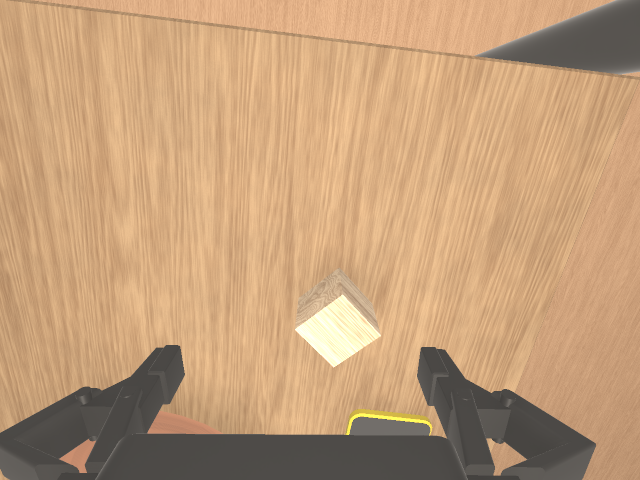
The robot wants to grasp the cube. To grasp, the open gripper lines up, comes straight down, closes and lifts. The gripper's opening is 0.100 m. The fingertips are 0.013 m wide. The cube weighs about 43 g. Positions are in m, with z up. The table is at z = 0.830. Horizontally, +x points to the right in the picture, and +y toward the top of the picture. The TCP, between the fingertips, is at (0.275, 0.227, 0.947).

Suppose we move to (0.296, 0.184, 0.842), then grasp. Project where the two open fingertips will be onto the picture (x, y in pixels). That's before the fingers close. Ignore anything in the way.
(271, 311) and (402, 312)

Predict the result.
It's held firmly, and lifts cleanly.
